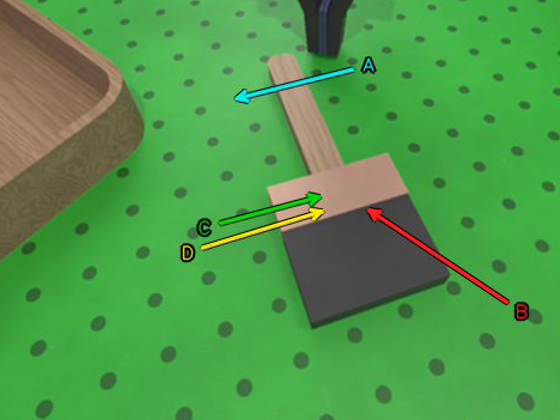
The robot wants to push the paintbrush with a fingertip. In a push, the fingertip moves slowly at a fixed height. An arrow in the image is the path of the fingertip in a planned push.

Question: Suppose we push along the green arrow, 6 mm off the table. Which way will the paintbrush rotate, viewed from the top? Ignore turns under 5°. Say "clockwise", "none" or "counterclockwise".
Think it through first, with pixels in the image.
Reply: The push goes from (220, 223) to (318, 197).
In the image, it goes mostly right.
The center of mass is at (334, 190).
The push's line passes through the center of mass.
Pushing right, through the center of mass, slides it with almost no turn.
Answer: none
